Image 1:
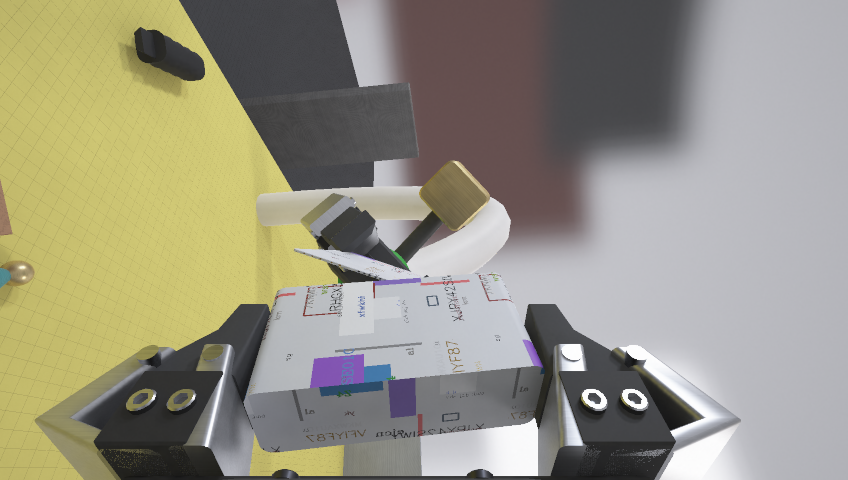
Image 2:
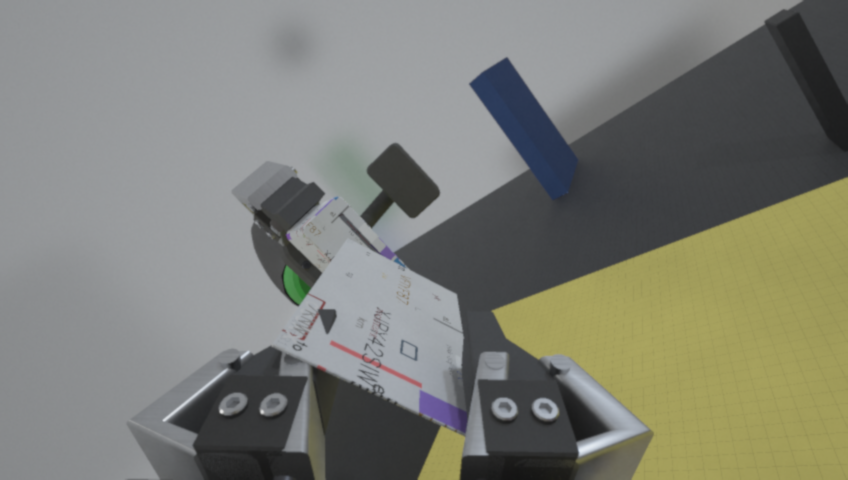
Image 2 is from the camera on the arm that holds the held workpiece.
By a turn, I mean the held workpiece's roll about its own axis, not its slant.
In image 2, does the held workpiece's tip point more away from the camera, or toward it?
Away
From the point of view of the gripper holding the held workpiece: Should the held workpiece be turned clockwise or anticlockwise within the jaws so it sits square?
Anticlockwise
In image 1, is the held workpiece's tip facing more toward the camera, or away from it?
Toward
